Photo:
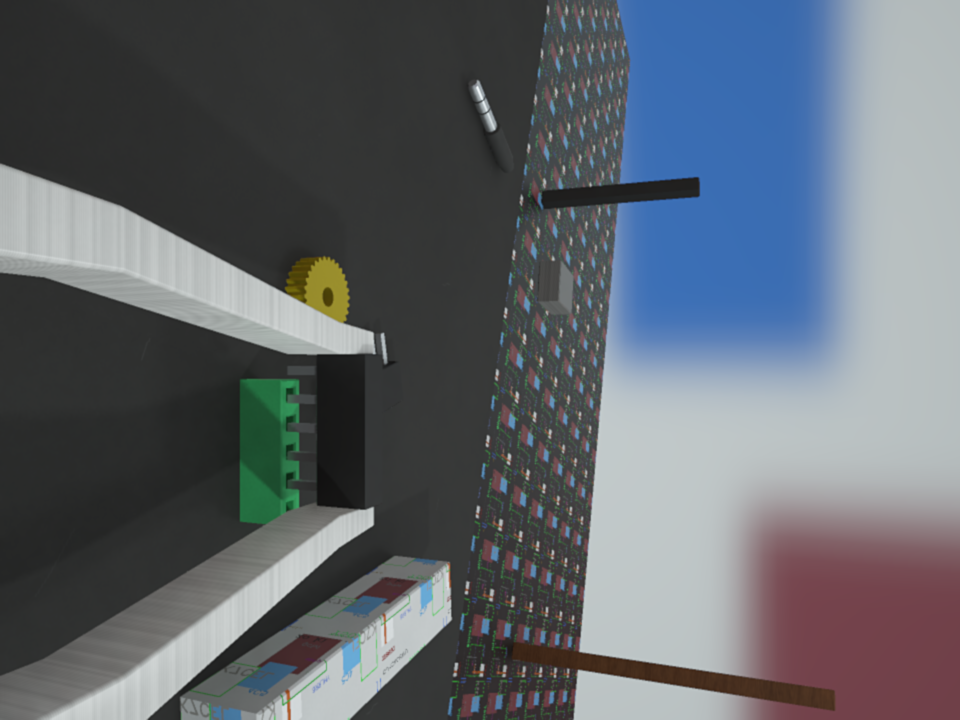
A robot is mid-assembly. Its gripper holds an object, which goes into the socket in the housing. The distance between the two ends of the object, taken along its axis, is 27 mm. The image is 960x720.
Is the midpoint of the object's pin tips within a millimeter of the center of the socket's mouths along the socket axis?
Yes
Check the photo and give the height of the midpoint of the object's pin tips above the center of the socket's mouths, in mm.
0.2
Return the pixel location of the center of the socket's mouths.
(290, 451)
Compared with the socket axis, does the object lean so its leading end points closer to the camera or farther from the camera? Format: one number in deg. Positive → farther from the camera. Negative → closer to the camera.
0
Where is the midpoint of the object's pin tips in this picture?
(290, 427)
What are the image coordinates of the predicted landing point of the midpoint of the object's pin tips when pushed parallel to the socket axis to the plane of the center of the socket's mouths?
(289, 427)
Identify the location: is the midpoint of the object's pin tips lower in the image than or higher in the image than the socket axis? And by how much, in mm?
6.7 mm higher
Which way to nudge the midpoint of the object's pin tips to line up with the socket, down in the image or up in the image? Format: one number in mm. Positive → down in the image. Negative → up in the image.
6.7
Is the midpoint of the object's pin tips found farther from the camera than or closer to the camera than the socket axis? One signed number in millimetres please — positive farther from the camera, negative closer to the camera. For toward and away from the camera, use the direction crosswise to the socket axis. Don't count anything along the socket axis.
-1.4
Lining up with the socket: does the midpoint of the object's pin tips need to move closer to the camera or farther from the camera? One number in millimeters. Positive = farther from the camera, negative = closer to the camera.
1.4
